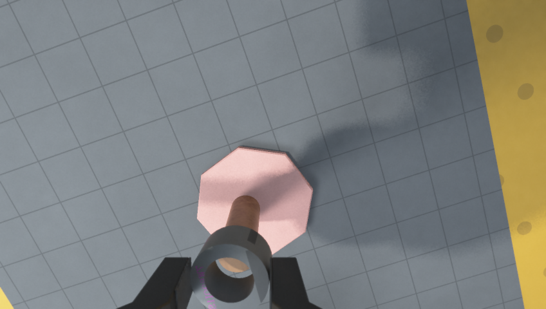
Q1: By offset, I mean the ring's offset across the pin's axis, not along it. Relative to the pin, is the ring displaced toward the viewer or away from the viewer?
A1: Toward the viewer
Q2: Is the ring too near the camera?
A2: Yes
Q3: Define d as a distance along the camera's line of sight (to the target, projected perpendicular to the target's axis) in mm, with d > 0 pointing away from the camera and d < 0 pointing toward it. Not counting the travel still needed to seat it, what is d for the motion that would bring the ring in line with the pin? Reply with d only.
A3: 5
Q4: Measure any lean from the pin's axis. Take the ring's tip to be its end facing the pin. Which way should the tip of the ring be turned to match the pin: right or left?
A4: Left
